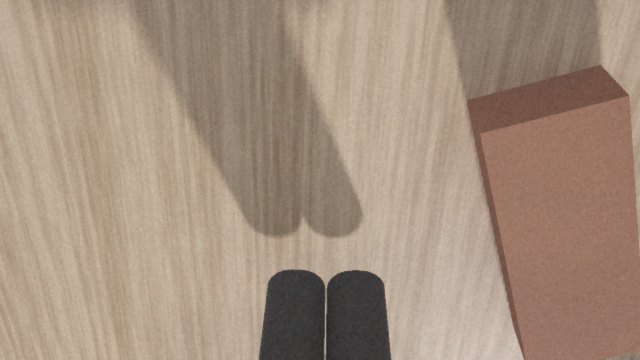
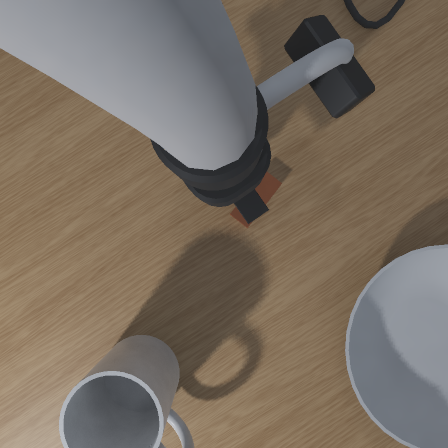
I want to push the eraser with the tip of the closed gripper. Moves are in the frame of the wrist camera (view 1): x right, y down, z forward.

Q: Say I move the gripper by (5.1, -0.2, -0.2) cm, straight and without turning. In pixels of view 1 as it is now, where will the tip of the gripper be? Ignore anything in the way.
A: (611, 276)

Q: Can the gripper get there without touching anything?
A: No
